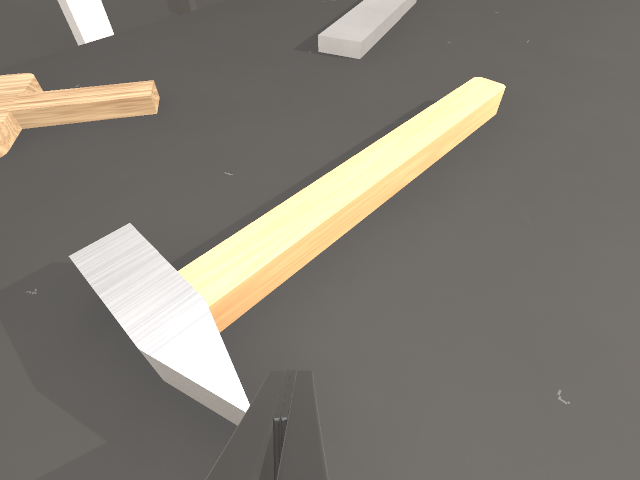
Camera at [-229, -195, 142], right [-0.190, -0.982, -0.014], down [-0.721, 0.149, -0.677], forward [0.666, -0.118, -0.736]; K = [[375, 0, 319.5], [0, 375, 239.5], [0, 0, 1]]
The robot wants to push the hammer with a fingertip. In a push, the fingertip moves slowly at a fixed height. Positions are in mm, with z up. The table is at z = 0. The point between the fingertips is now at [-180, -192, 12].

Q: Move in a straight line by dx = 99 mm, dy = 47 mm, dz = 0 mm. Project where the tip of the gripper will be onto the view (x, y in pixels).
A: [171, 214]

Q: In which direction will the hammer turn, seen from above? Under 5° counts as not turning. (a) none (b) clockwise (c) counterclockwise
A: c
